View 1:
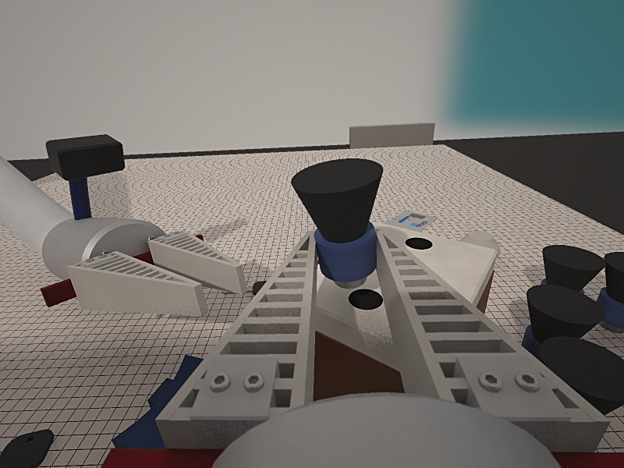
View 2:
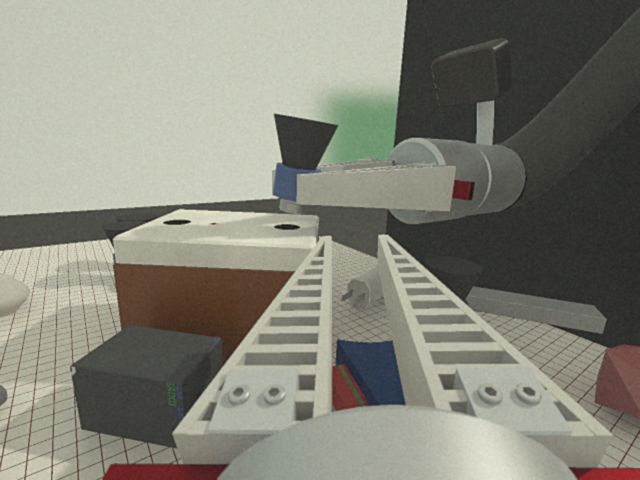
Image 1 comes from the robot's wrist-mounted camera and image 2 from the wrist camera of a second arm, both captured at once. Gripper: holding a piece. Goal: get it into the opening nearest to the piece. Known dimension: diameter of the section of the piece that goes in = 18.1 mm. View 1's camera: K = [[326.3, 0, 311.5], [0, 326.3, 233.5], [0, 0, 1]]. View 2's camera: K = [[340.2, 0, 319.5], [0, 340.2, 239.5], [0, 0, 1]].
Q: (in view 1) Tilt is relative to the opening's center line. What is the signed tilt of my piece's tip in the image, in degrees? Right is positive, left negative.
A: 6.1°

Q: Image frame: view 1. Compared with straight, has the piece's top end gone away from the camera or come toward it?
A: Toward

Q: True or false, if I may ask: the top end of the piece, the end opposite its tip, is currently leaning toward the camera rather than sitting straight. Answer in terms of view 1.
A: True

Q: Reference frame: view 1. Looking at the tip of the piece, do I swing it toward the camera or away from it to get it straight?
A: Toward

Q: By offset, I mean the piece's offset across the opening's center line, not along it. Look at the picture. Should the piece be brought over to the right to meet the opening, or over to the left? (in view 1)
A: right

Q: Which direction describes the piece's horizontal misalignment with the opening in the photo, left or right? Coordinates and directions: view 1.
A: Left
